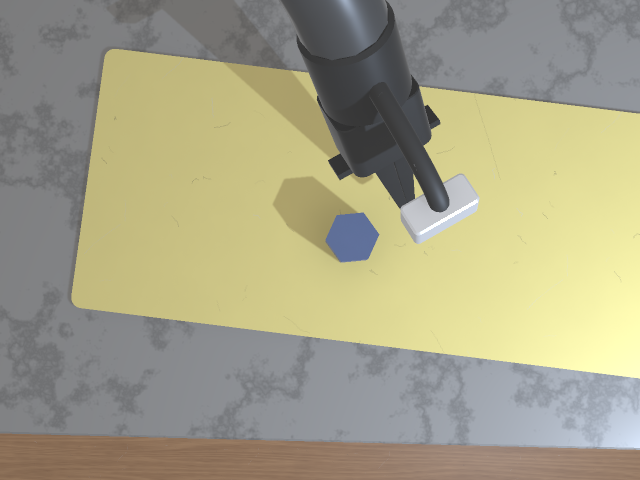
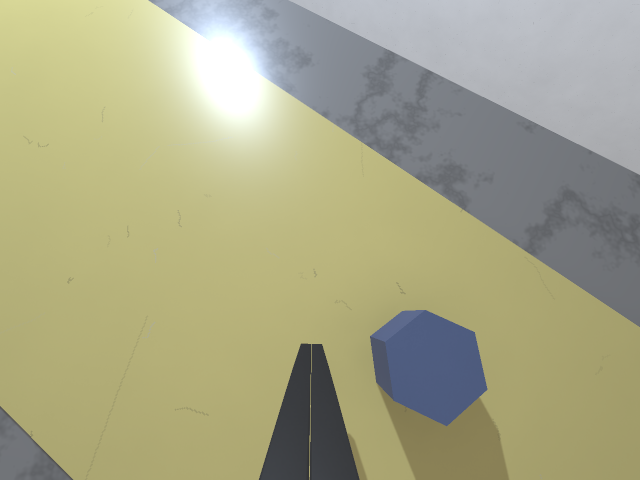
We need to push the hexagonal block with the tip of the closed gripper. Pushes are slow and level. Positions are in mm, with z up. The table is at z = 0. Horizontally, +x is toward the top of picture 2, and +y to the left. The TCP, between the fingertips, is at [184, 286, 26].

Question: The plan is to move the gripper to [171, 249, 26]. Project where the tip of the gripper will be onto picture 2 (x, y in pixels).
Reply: [398, 388]

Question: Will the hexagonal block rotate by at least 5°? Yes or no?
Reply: Yes

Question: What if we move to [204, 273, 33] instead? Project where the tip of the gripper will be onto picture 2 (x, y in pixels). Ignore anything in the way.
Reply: [341, 308]

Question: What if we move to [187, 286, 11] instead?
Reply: [311, 346]

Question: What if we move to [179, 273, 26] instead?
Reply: [340, 368]

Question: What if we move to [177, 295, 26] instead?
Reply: [290, 375]

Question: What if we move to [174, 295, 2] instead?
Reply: [292, 372]

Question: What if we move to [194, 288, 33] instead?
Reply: [306, 333]
